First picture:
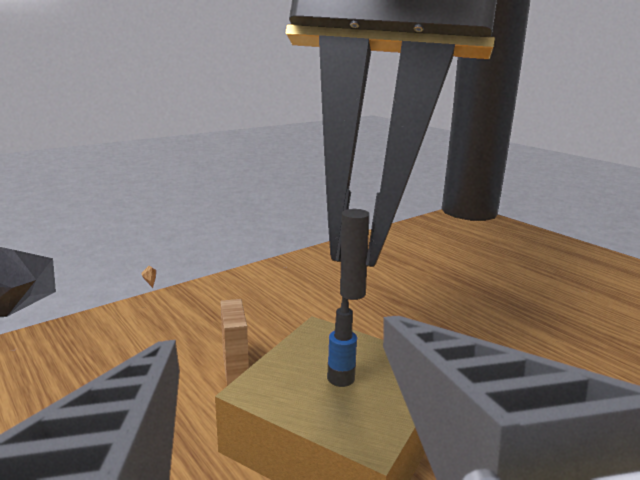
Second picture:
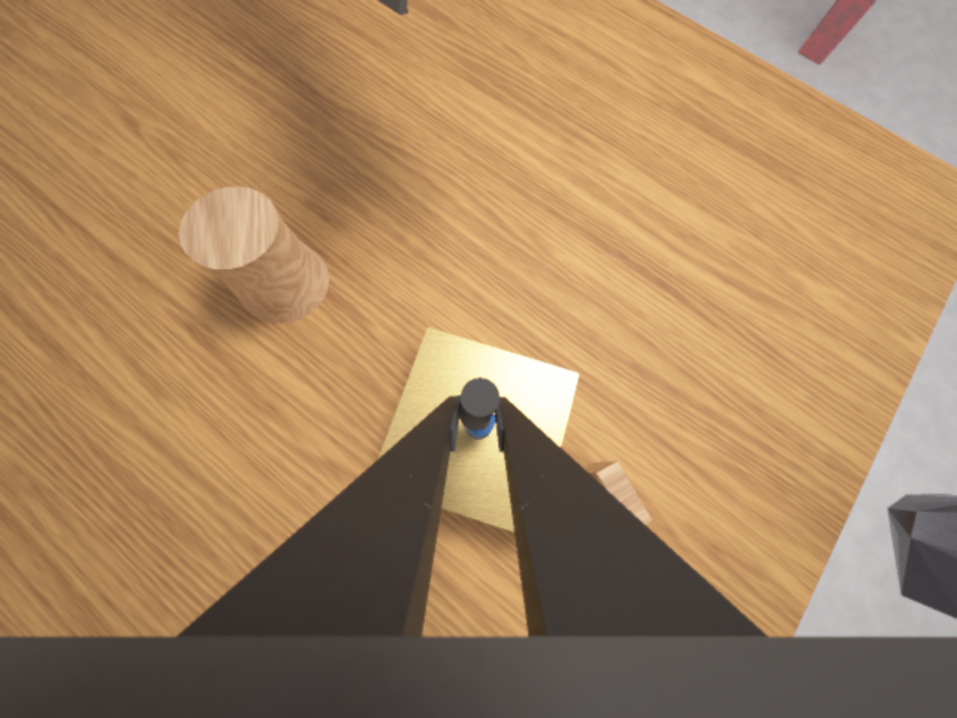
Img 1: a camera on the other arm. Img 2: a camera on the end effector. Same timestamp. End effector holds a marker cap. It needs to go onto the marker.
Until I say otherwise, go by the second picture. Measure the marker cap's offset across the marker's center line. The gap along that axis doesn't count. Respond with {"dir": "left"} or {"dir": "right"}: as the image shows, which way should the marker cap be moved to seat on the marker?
{"dir": "right"}

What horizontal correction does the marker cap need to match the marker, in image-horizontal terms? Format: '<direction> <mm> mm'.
right 4.0 mm

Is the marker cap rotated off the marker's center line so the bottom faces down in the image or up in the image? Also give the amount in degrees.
down, 1°

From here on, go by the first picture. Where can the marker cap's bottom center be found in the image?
[352, 293]

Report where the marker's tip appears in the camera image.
[345, 294]

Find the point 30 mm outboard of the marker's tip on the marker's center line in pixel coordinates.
[348, 244]

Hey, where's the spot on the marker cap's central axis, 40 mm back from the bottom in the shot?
[355, 226]

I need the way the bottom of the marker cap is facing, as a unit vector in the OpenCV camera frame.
[-0.01, 0.92, 0.38]

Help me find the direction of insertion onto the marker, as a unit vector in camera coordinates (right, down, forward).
[-0.03, 0.93, 0.38]

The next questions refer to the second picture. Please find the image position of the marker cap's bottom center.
[474, 415]

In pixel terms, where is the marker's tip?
[482, 413]

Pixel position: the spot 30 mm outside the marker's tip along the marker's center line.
[486, 403]

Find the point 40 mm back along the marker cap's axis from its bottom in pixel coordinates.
[479, 400]

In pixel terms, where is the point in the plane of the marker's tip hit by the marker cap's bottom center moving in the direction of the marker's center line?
[474, 415]

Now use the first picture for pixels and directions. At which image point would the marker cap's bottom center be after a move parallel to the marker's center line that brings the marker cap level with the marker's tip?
[352, 294]
